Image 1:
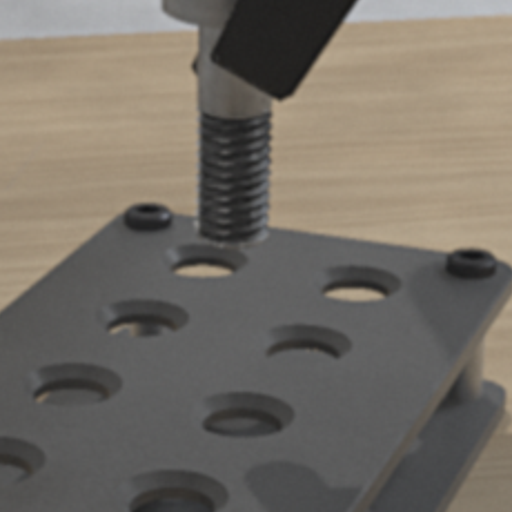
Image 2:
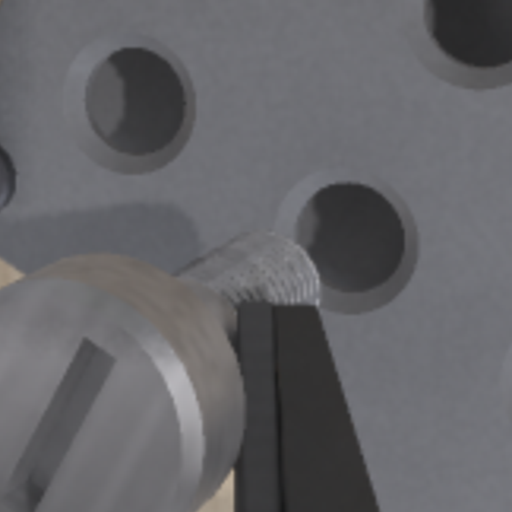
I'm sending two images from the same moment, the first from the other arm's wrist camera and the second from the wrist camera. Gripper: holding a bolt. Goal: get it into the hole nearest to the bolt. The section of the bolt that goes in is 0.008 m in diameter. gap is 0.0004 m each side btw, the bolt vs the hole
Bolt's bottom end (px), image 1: (232, 235)
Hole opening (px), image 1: (242, 414)
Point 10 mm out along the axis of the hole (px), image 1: (243, 330)
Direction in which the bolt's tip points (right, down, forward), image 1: [0.00, 0.88, 0.47]
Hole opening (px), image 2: (345, 241)
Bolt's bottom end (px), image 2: (266, 286)
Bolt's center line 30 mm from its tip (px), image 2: (69, 422)
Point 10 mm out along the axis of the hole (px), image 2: (310, 270)
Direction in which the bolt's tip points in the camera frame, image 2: [0.40, -0.15, 0.91]
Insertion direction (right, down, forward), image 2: [0.36, -0.15, 0.92]
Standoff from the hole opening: 21.0 mm
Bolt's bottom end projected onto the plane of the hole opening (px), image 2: (345, 223)
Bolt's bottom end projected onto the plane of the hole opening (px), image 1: (229, 414)
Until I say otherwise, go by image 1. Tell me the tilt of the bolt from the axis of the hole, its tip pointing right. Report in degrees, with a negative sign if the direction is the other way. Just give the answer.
0
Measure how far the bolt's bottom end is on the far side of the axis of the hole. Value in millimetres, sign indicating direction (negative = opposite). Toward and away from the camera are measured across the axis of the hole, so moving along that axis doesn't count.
-0.2
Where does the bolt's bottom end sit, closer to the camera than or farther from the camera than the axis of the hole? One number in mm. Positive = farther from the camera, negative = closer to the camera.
-0.2
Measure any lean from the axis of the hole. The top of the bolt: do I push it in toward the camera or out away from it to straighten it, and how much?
Out away from the camera, 2 degrees
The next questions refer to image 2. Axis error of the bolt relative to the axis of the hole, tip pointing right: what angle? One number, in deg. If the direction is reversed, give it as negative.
2
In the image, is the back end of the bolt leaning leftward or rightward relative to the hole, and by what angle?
Leftward, 2°
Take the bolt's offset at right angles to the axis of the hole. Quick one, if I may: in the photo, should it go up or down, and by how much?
Down, 1.5 mm
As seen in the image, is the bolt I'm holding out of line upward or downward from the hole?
upward
